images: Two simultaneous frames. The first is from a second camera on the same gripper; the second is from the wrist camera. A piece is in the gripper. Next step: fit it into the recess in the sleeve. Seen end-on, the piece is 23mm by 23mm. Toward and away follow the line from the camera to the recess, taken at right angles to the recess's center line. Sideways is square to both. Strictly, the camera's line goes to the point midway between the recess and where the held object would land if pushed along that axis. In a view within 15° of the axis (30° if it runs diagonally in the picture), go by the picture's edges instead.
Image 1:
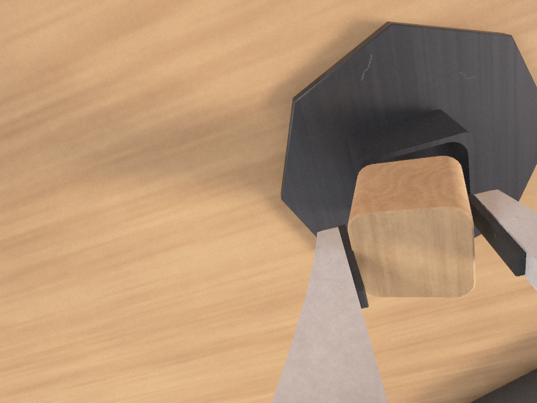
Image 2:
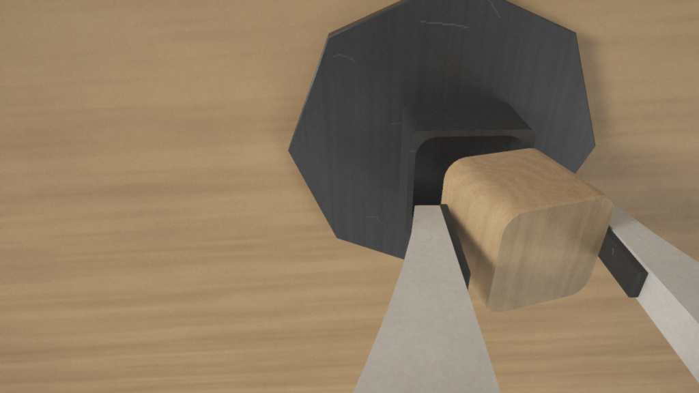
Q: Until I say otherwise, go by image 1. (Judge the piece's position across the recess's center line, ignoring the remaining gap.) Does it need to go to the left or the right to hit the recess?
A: right
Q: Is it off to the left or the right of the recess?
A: left
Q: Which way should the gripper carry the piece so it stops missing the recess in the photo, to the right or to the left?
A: It should carry it to the right.
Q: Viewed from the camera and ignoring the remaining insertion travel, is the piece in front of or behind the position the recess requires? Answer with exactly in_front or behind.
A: in_front
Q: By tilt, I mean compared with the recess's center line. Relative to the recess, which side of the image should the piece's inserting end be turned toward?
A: Left
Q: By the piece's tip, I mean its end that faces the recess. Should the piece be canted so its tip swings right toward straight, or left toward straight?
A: Left
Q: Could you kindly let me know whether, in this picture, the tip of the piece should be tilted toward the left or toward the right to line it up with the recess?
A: The tip should be tilted toward the left.
